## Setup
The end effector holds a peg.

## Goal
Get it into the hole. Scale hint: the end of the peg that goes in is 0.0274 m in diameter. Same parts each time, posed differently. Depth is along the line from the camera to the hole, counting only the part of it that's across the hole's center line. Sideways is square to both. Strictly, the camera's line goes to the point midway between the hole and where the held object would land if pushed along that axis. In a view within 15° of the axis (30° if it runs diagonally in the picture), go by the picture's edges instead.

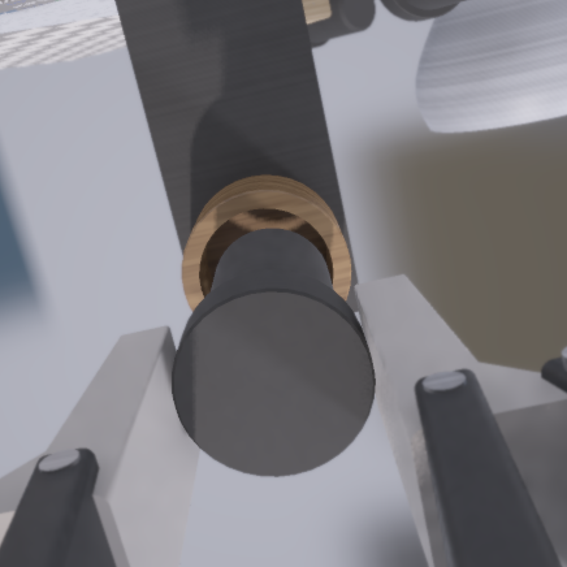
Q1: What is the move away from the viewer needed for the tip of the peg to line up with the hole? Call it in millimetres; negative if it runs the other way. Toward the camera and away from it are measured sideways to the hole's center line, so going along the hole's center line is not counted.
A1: -1.8
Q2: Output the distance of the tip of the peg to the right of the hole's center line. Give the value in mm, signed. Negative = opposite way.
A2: +1.4
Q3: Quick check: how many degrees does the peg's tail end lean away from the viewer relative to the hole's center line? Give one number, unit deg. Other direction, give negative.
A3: 0.0
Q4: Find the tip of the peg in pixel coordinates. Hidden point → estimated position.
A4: (272, 282)
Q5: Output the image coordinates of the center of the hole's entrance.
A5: (266, 275)
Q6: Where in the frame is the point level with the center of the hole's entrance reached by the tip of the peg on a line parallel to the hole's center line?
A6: (272, 282)

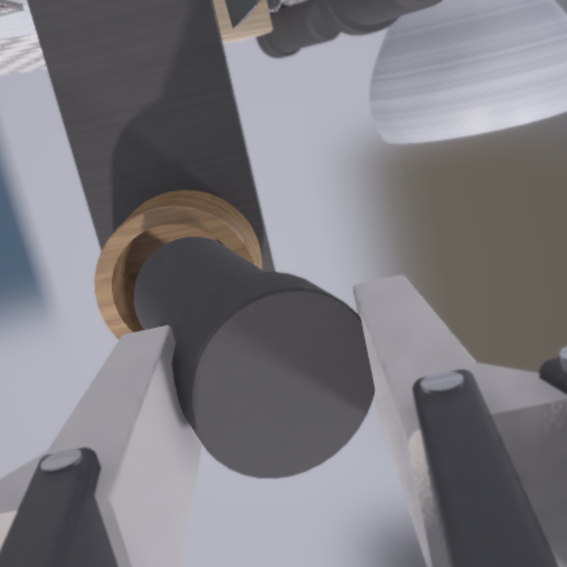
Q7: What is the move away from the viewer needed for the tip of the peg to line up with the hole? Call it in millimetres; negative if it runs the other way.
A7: +2.5
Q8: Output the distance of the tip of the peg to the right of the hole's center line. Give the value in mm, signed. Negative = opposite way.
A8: +3.1
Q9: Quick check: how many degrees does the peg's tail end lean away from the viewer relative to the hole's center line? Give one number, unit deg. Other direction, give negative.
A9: -9.3
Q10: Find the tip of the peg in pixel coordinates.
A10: (189, 292)
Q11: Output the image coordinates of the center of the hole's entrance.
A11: (177, 288)
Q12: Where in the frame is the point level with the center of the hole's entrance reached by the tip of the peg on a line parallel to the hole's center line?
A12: (192, 284)

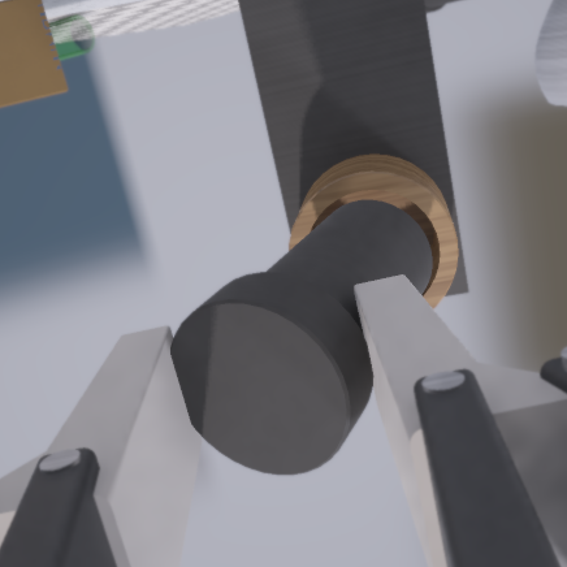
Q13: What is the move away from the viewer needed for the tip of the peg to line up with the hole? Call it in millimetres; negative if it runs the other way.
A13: +2.9
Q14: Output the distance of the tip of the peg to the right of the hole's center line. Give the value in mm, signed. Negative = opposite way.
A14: +0.9
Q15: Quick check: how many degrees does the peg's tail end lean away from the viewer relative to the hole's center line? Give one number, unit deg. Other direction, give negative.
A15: +6.5
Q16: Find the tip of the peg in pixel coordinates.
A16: (375, 254)
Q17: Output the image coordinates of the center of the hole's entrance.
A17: (372, 255)
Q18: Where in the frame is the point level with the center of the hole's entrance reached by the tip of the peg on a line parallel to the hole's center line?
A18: (376, 244)

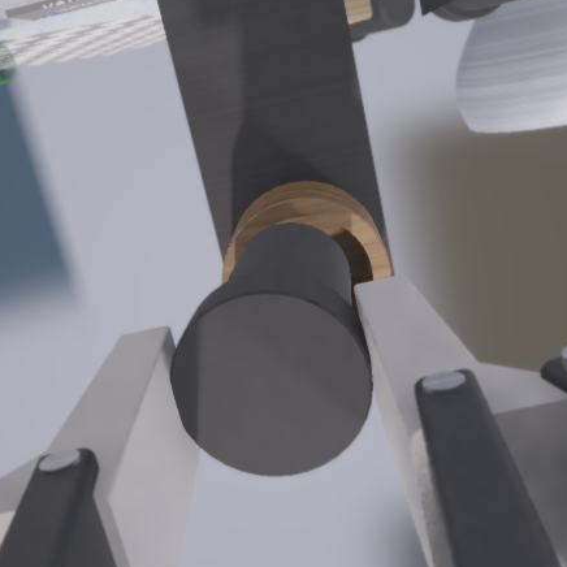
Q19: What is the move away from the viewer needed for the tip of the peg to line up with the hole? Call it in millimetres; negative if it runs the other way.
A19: +1.5
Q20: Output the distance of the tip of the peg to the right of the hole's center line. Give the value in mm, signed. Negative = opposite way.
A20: -3.2
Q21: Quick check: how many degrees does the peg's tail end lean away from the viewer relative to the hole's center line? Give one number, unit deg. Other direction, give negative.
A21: +0.8
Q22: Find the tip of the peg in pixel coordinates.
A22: (292, 276)
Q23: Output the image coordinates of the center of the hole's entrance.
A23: (306, 282)
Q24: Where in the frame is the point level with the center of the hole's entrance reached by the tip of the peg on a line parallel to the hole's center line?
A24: (292, 276)

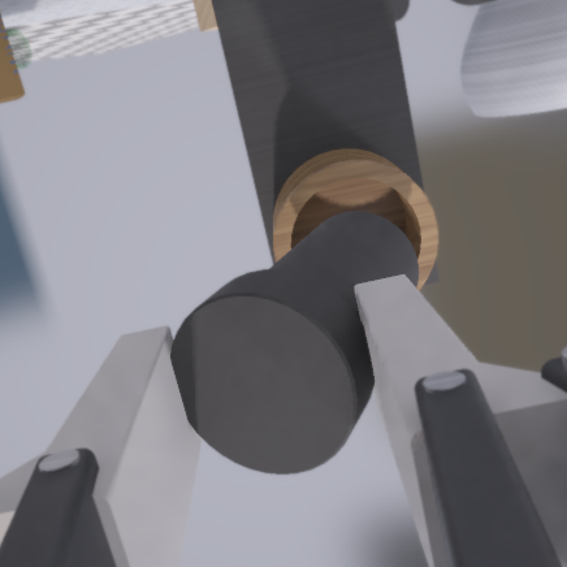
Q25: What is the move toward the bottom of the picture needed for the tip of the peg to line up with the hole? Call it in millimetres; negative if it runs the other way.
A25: -2.7
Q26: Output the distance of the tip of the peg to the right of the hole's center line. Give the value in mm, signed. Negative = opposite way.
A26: +0.3
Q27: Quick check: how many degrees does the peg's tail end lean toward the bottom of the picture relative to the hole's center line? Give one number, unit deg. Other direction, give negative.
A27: +5.2
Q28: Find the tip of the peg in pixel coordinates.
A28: (362, 266)
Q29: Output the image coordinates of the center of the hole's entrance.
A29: (356, 243)
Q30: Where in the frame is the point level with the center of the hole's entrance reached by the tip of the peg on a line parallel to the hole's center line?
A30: (356, 254)

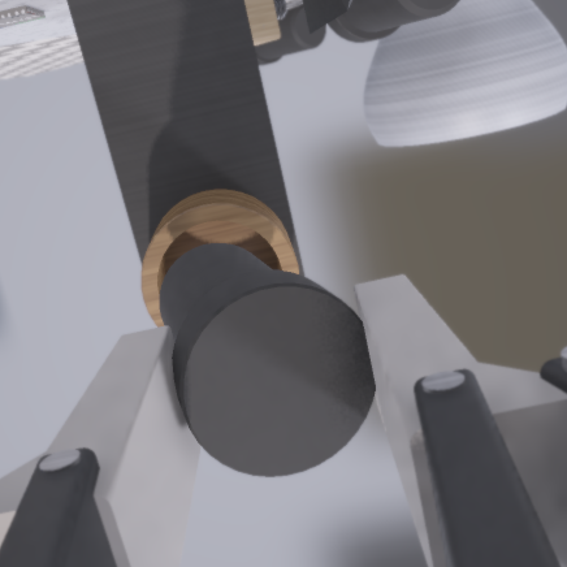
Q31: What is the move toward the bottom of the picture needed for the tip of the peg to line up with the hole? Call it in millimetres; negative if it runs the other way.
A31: -0.2
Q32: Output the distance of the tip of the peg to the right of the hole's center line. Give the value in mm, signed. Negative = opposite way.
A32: -1.1
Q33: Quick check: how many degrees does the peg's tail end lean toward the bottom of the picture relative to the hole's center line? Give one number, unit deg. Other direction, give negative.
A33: -2.8
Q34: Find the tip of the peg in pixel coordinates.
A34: (215, 298)
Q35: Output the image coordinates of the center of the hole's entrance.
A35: (220, 282)
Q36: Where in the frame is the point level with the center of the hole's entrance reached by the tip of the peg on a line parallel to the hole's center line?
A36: (216, 283)

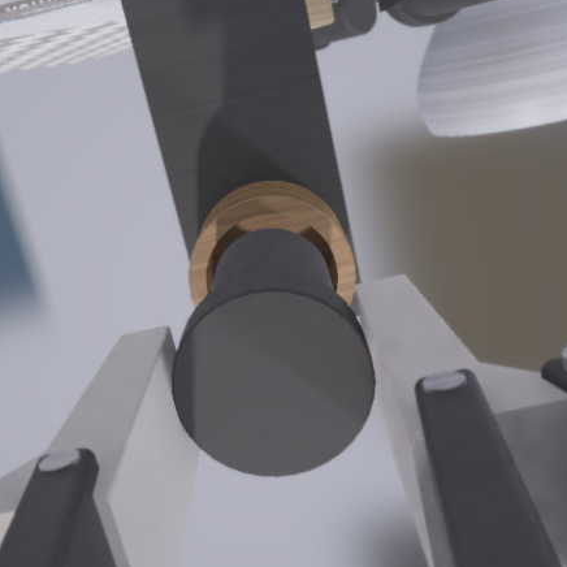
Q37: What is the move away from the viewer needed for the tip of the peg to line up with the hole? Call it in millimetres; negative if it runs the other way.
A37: 0.0
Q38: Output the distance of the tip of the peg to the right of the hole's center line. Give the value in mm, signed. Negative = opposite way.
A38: 0.0
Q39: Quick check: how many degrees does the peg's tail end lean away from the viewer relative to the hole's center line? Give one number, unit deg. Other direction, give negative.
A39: 0.0
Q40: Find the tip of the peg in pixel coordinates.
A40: (272, 282)
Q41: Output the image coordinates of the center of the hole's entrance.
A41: (272, 279)
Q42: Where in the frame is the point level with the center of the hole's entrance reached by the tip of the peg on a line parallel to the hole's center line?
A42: (272, 279)

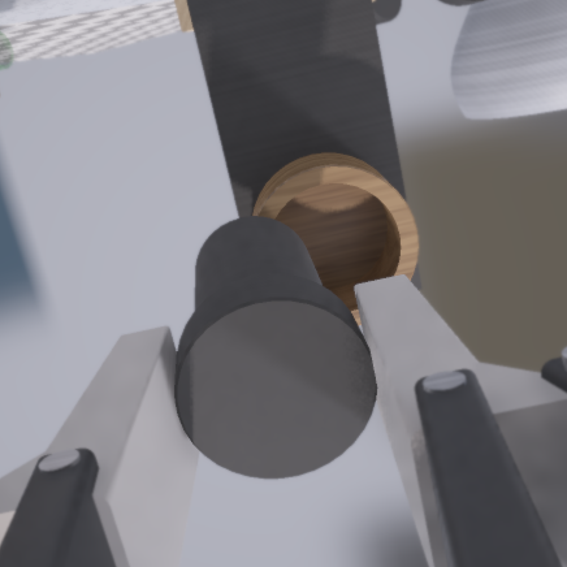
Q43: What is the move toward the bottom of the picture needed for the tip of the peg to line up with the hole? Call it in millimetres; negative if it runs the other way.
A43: -4.1
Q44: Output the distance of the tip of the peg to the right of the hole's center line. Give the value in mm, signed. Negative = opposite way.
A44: -19.3
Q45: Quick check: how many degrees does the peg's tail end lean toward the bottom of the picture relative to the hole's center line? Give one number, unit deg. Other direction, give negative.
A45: +3.9
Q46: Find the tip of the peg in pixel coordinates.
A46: (252, 270)
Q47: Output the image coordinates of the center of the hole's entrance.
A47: (333, 250)
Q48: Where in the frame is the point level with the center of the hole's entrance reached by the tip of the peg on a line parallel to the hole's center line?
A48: (253, 266)
